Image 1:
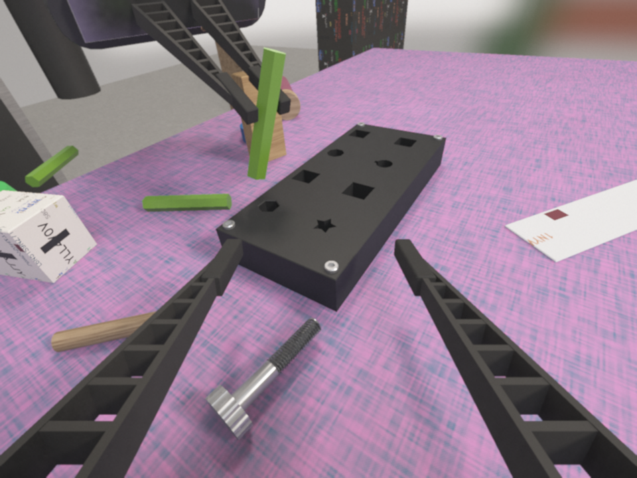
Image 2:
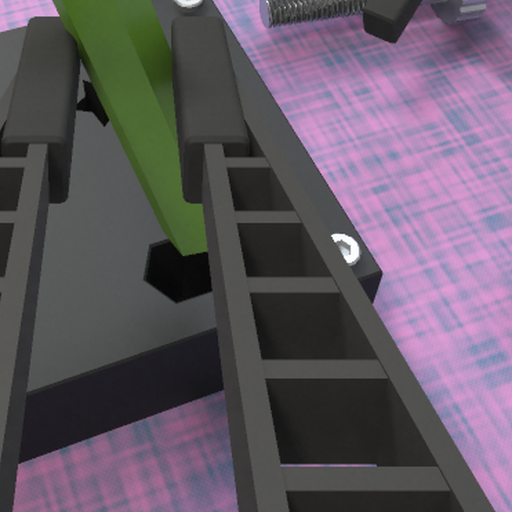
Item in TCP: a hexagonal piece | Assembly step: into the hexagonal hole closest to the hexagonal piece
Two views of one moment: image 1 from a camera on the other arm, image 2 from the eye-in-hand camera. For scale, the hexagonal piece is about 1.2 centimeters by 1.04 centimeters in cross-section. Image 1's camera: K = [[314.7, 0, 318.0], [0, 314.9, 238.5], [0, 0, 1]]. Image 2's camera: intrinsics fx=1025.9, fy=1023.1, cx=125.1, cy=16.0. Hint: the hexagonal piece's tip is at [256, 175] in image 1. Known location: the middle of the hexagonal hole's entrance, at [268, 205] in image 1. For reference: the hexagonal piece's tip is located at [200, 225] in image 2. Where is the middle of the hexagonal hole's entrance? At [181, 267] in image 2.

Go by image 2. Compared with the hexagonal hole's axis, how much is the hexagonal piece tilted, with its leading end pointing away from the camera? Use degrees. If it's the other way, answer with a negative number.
-2
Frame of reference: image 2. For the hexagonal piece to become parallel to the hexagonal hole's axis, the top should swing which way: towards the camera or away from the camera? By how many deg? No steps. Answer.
towards, 2°
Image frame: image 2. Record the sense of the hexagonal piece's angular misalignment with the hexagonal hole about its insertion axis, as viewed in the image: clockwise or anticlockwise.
clockwise
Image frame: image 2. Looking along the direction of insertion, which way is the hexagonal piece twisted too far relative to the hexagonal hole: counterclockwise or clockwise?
clockwise
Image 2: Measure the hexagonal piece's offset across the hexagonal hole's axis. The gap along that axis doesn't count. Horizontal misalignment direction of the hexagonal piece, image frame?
right
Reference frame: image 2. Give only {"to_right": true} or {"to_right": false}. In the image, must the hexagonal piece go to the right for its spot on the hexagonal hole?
{"to_right": false}
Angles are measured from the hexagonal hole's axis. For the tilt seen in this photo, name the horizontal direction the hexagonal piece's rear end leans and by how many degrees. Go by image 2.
Left, 19°
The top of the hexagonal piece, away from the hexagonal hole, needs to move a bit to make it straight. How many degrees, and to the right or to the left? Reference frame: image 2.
19° to the right
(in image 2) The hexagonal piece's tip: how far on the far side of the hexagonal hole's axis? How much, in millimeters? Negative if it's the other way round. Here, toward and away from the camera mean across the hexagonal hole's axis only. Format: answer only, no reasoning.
-4
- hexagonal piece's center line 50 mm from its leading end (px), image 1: [270, 82]
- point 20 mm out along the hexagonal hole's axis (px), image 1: [263, 176]
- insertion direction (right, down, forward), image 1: [0.06, 0.76, 0.65]
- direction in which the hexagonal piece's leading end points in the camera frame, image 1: [-0.24, 0.82, 0.53]
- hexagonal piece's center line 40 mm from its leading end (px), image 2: [119, 40]
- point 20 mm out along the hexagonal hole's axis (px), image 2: [187, 198]
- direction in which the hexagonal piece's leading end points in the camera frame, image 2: [0.31, 0.73, 0.61]
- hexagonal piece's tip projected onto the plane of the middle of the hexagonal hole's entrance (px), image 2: [194, 291]
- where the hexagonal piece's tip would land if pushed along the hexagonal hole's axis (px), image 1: [262, 203]
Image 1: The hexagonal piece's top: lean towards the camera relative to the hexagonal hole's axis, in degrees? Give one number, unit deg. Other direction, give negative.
-3
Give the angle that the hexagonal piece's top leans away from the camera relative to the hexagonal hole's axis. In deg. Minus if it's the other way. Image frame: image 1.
3
